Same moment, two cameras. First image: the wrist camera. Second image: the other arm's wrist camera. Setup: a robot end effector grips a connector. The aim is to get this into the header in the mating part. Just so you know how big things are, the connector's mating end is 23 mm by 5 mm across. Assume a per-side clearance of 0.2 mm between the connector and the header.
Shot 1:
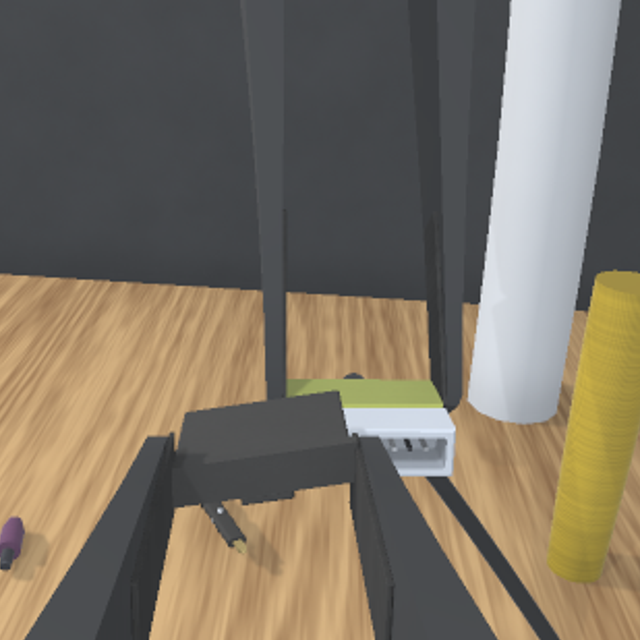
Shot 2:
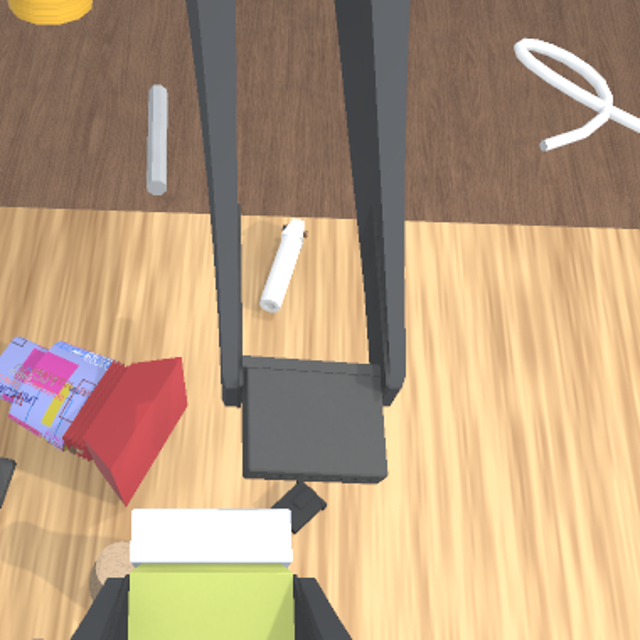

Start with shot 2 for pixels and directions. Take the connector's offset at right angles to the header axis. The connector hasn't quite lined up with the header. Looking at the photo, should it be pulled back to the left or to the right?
It should be pulled back to the left.
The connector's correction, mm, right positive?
-17 mm
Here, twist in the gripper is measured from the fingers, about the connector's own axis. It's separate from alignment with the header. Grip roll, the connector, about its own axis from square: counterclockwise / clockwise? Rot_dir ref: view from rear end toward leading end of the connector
Counterclockwise
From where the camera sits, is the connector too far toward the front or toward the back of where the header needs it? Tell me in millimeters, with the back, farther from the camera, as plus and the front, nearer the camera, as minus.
-7 mm
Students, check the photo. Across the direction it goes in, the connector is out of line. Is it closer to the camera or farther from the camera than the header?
Closer
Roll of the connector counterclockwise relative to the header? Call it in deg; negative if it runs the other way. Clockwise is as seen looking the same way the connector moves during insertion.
9
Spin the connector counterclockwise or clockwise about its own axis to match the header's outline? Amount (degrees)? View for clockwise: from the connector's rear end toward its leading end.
Clockwise, 9°
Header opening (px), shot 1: (371, 453)
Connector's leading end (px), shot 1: (264, 415)
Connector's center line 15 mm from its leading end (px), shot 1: (263, 460)
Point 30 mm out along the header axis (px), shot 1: (399, 559)
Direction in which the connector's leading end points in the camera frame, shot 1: [-0.03, -0.28, 0.96]
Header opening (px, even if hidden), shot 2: (211, 513)
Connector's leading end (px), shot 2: (315, 478)
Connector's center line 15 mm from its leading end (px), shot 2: (311, 391)
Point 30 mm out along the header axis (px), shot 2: (211, 352)
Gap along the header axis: 4 mm
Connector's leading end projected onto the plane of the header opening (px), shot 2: (316, 502)
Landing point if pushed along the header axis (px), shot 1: (264, 405)
